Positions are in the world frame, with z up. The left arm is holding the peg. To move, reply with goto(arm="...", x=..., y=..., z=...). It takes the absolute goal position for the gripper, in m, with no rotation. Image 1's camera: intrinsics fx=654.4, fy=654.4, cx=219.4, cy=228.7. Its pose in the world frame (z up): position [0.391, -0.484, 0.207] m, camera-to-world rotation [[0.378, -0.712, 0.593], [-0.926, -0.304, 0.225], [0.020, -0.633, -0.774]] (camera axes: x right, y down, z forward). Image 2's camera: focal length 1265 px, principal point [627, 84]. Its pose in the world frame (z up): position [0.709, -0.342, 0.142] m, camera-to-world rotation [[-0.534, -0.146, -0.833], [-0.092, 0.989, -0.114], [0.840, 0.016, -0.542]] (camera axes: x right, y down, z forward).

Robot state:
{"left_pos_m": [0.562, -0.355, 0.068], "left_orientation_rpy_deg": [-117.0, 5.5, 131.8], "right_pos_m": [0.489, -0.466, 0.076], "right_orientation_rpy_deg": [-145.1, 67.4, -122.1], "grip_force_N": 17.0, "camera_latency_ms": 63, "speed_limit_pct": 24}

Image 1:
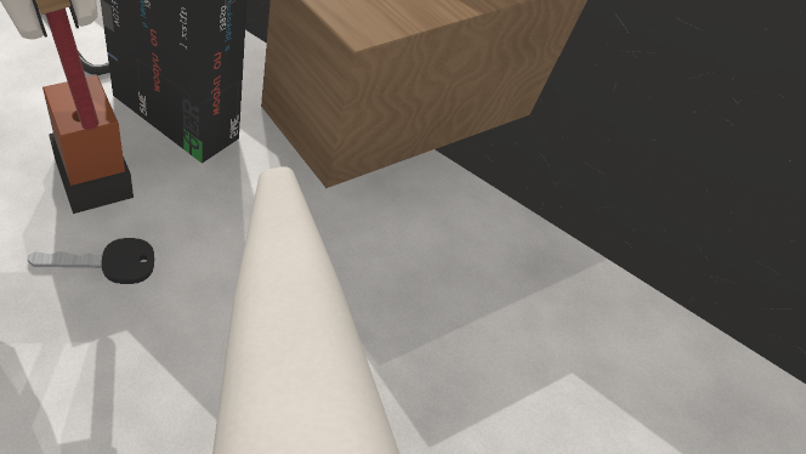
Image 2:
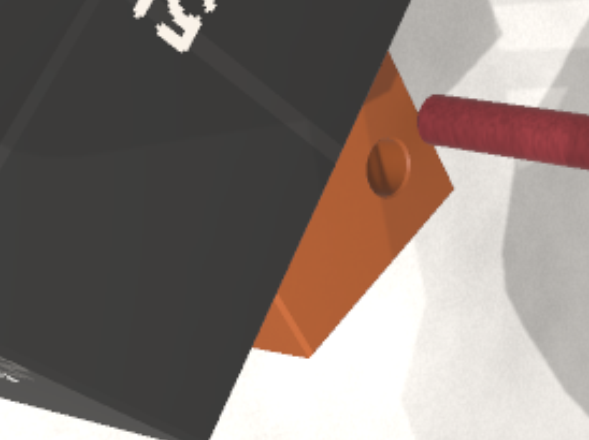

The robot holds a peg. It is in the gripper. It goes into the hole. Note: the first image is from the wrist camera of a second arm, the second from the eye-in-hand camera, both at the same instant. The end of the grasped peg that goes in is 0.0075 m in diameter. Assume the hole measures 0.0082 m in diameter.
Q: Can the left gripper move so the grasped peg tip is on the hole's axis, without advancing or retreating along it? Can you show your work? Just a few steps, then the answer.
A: Now at [0.562, -0.355, 0.068]
Move by [0.006, 0.008, 0.000]
x: 0.562 + 0.006 = 0.568
y: -0.355 + 0.008 = -0.347
z: 0.068 + 0.000 = 0.068
Final answer: goto(arm="left", x=0.568, y=-0.347, z=0.068)
